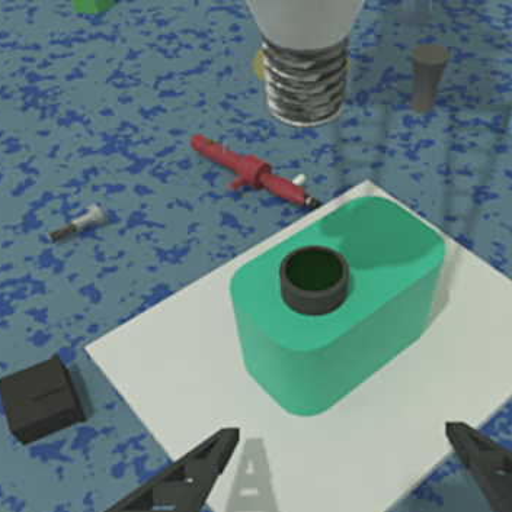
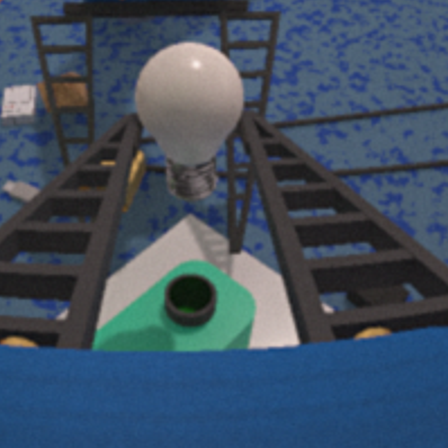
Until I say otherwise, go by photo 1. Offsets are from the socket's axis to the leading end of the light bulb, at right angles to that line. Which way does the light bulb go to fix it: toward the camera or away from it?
Away from the camera, 7 mm.
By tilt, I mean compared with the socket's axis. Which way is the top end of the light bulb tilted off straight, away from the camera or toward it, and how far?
Toward the camera, 3 degrees
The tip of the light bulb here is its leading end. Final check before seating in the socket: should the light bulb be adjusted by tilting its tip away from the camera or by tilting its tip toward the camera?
It should be adjusted by tilting its tip 3° toward the camera.
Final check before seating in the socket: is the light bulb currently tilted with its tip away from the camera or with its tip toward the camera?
It is tilted with its tip 3° away from the camera.
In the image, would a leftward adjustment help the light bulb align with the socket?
No
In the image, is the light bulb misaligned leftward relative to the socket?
Yes
